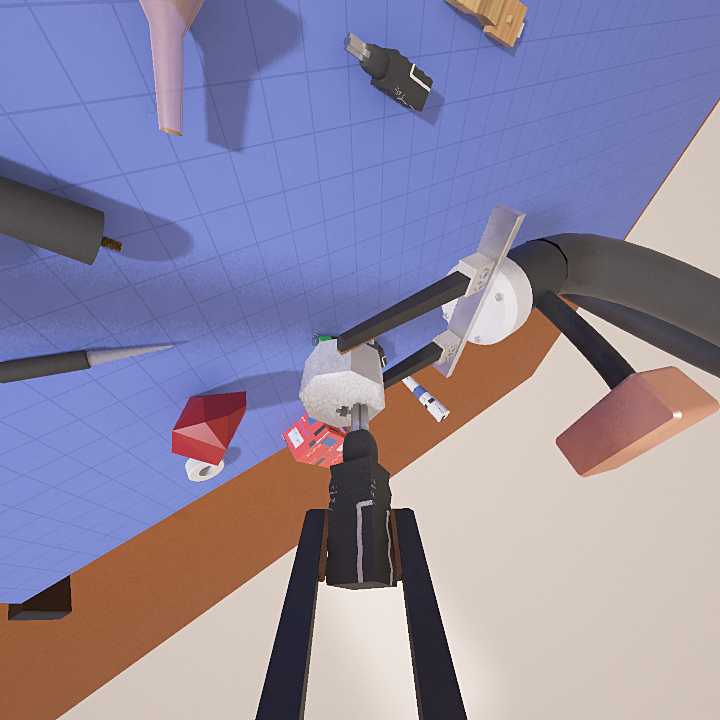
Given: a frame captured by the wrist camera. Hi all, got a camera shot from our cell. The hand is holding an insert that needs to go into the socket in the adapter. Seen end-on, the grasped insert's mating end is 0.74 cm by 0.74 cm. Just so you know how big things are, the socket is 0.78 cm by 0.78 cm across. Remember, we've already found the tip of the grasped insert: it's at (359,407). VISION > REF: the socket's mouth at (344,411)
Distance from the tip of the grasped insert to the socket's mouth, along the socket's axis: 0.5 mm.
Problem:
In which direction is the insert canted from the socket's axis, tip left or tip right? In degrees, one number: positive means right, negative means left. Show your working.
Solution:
Tip at (359,407)
50 mm back along its center line: (361,525)
If it were straight, that would be at (359,520)
The difference has a component of 2.6 px right
At about 2.86 px/mm, that's 2.6 / 2.86 = 0.9 mm
Its rear end leans asin(0.9 / 50) = 1° that way, so its tip points left
So: -1
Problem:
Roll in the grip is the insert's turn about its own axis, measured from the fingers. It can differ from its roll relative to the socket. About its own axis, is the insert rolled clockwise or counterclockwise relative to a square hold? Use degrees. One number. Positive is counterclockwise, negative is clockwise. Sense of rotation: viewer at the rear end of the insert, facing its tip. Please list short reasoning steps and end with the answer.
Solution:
Across its tip, its midline runs from (352,409) to (366,405)
Square in the fingers, that would run from (351,407) to (367,407)
So it's rolled about 27° counterclockwise
So: +27
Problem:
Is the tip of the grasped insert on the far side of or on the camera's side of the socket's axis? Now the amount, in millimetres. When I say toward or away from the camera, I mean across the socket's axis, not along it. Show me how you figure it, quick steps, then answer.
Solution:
Tip at (359,407), socket at (344,411)
Gap along the axis ≈ 0.5 mm
Pushed straight in, it lands at (359,406)
Its miss has a component of 5.5 px towards the camera
Scale that way ≈ 1.36 px/mm
Offset = 5.5 / 1.36 = 4.0 mm
So: Camera's side, 4.0 mm
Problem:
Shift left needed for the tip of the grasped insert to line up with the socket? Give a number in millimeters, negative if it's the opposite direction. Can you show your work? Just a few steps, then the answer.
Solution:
Tip at (359,407), socket at (344,411)
Gap along the axis ≈ 0.5 mm
Pushed straight in, it lands at (359,406)
Its miss has a component of 15.1 px right
Scale that way ≈ 2.13 px/mm
Offset = 15.1 / 2.13 = 7.1 mm
So: +7.1
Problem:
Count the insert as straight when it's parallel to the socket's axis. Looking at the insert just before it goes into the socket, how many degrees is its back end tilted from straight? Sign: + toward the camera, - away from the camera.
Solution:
-6°
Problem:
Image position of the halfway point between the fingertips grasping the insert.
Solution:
(359,511)
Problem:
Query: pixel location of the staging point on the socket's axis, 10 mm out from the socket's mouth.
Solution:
(343,429)
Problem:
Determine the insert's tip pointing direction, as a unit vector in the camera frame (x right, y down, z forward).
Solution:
[-0.02, -0.75, 0.66]
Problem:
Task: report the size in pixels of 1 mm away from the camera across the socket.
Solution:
1.3
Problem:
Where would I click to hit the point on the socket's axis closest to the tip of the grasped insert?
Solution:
(344,412)
